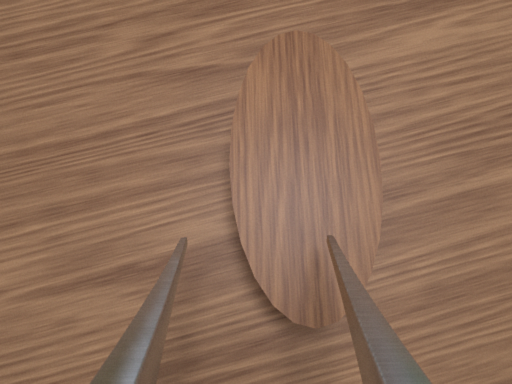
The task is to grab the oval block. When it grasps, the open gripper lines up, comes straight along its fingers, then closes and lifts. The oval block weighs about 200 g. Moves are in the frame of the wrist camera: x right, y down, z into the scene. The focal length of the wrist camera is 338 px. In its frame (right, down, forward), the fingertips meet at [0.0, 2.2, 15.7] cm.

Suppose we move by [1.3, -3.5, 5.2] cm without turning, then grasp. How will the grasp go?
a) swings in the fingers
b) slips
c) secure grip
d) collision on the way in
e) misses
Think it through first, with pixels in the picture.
Open fingertips: [225, 172] and [330, 171]
Their height above the table: 1.0 cm
Way in: a finger hits the oval block at [342, 195].
Answer: d
